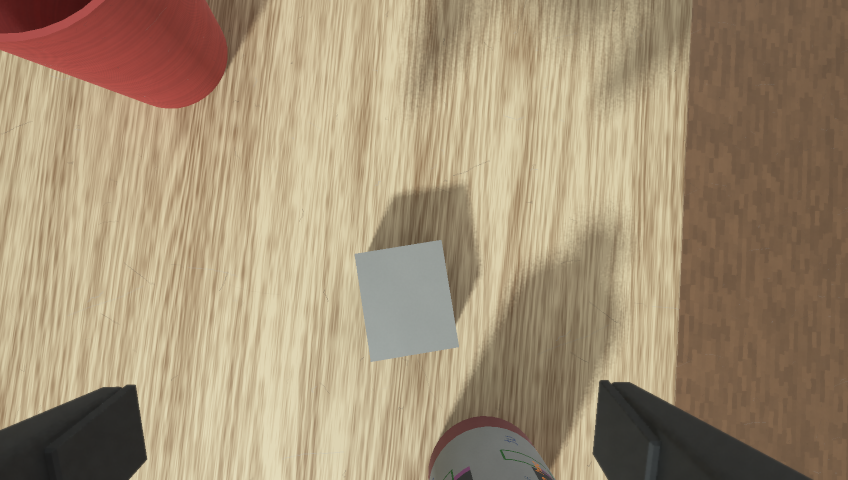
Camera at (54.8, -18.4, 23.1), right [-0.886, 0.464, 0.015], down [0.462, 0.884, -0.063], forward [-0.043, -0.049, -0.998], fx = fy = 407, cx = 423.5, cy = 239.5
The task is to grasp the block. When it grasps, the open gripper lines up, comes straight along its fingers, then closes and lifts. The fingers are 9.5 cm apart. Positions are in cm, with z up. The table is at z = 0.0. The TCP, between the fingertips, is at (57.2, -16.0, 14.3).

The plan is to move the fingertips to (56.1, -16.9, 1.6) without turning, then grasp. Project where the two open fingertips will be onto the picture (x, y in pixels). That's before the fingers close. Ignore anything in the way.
(318, 304) and (499, 303)

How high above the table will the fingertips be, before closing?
1.6 cm

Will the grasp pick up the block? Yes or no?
Yes

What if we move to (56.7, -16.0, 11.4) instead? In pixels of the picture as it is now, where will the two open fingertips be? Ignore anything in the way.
(229, 373) and (566, 370)

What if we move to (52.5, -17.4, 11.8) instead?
(335, 261) and (675, 259)

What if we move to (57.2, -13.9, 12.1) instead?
(232, 463) and (595, 459)

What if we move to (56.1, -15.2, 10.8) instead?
(269, 383) and (589, 380)

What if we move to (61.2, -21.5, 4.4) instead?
(156, 272) and (366, 270)

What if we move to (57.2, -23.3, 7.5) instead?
(180, 182) and (427, 181)

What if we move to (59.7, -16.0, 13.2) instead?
(78, 457) and (484, 452)

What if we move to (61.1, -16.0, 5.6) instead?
(197, 387) and (425, 385)
